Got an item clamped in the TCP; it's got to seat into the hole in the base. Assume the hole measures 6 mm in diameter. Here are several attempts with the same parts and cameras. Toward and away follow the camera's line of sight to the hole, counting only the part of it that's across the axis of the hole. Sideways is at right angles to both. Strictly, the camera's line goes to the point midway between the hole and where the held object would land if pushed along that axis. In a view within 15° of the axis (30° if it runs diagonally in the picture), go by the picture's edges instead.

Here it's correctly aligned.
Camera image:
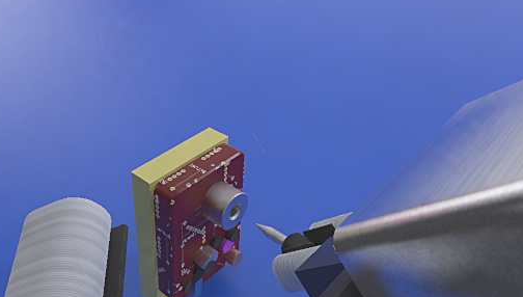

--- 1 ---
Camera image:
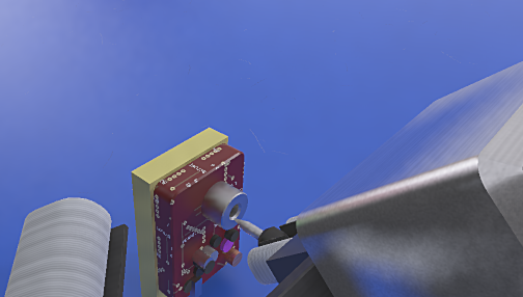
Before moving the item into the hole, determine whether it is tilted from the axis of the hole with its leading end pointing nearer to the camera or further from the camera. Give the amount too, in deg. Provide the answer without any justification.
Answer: 0°
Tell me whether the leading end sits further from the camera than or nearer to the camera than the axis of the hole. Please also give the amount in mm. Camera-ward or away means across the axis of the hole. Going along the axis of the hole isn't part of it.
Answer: nearer, 2.2 mm

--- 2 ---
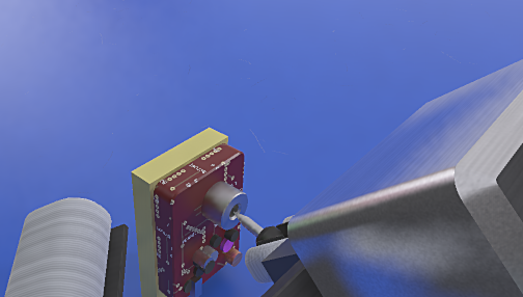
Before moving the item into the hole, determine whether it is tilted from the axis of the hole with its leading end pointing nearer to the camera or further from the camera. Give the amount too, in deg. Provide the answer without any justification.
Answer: nearer, 8°
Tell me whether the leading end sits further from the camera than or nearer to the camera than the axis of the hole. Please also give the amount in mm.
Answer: nearer, 1.4 mm

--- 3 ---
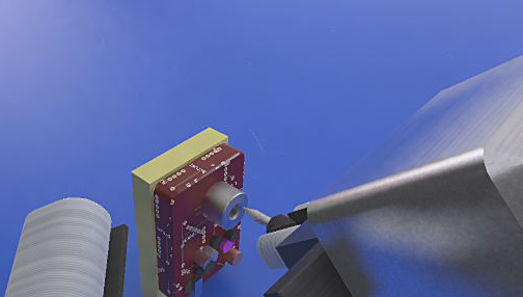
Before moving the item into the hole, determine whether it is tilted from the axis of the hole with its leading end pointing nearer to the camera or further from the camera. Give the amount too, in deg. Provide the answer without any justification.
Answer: 0°
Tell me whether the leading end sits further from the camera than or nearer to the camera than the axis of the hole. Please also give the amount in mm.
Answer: further, 2.5 mm

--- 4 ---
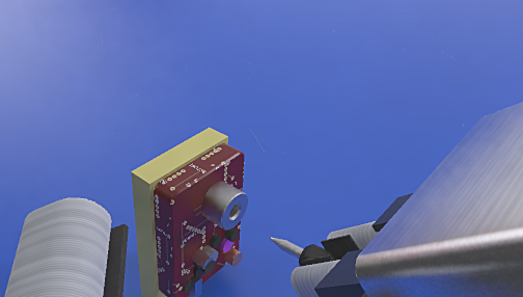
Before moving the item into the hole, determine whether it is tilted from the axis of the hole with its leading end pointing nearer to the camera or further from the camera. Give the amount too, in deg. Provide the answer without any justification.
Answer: nearer, 4°
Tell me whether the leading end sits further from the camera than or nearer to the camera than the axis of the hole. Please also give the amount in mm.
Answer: further, 6.8 mm

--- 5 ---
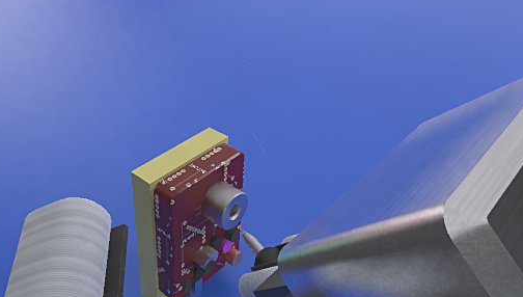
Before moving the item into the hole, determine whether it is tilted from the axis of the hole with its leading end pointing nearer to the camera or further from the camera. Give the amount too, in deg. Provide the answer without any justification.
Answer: further, 6°
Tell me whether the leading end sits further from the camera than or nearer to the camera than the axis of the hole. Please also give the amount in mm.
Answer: further, 3.6 mm

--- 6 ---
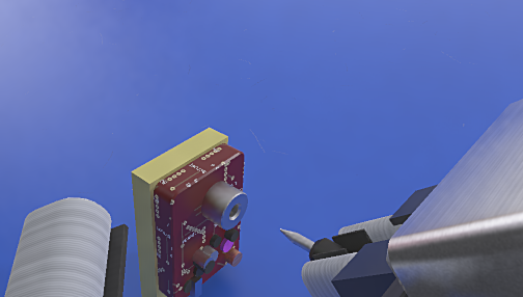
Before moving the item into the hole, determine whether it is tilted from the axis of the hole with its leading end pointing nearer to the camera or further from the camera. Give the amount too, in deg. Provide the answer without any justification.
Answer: nearer, 1°
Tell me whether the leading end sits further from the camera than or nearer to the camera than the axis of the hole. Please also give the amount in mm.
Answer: nearer, 2.7 mm

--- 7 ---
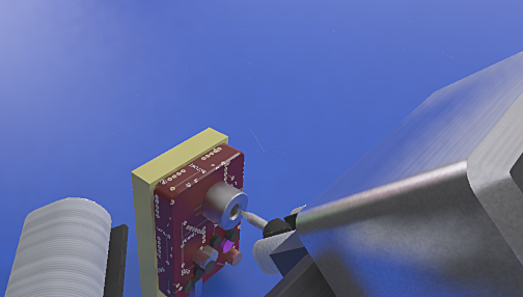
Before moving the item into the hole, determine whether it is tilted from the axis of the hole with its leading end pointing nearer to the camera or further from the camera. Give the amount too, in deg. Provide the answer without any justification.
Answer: 0°
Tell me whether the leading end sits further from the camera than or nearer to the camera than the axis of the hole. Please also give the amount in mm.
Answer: further, 1.0 mm
